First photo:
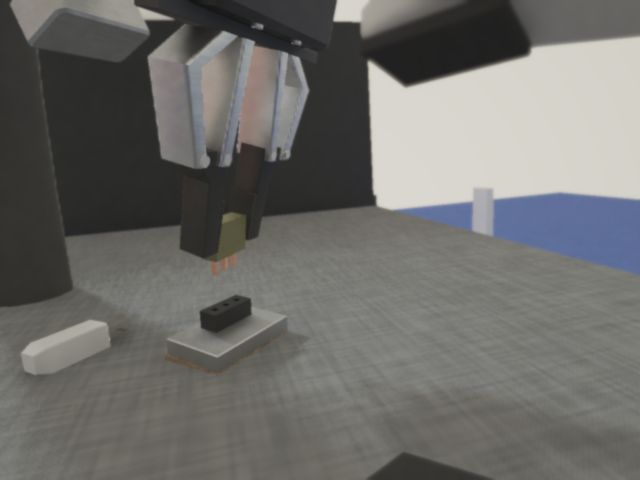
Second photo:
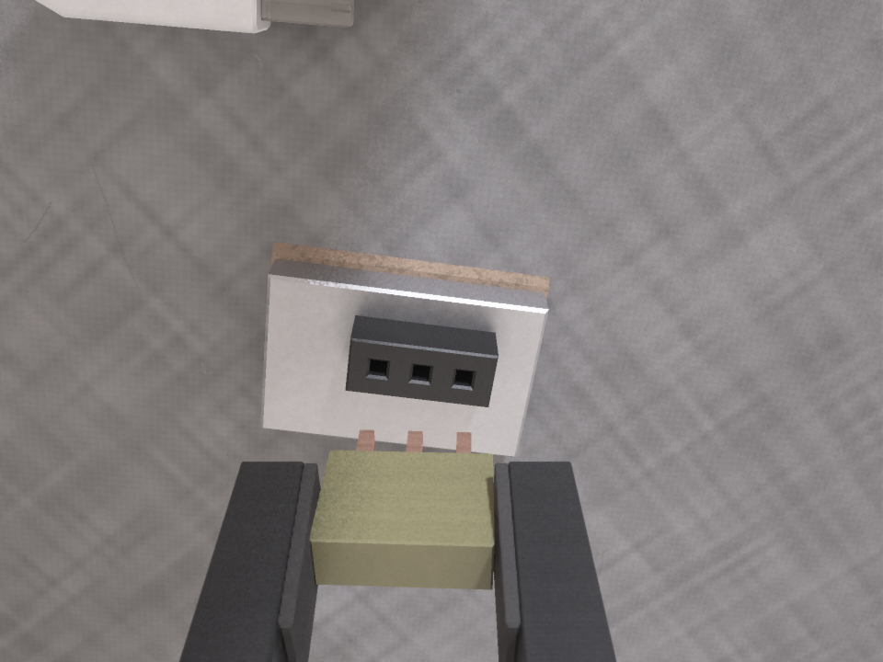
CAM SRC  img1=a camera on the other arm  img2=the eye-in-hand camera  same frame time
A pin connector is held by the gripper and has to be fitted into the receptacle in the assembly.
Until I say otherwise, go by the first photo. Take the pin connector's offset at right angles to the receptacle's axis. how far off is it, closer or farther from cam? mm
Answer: closer, 1 mm

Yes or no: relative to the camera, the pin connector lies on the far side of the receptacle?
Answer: No

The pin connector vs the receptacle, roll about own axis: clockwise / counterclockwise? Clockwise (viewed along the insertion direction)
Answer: Counterclockwise

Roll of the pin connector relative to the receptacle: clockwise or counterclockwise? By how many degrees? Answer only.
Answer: Counterclockwise, 8°

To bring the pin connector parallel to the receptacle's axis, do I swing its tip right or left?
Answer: Right

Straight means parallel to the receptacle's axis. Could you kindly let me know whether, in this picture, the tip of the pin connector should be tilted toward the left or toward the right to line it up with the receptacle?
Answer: The tip should be tilted toward the right.

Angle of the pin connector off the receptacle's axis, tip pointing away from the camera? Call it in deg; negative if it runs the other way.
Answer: 5

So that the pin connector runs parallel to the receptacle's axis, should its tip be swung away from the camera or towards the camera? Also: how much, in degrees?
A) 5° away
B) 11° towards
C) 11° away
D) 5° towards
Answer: D

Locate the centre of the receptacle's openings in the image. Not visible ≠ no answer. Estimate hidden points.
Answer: [226, 304]

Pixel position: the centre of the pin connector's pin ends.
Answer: [224, 269]

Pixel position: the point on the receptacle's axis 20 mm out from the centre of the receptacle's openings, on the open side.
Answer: [224, 268]

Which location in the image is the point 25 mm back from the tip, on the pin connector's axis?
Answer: [224, 223]

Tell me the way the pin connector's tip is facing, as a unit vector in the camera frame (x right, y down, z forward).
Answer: [-0.06, 0.95, 0.31]

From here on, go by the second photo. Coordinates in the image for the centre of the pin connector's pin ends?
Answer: [415, 436]

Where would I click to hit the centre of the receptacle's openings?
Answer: [421, 374]

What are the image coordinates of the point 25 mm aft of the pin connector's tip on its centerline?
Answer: [403, 550]

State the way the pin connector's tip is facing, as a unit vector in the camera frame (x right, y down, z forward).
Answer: [0.04, -0.53, 0.85]

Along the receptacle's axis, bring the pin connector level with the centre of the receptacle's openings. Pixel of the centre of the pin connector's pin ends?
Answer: [418, 377]

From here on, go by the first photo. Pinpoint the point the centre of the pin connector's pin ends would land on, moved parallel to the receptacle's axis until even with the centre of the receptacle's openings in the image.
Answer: [226, 304]
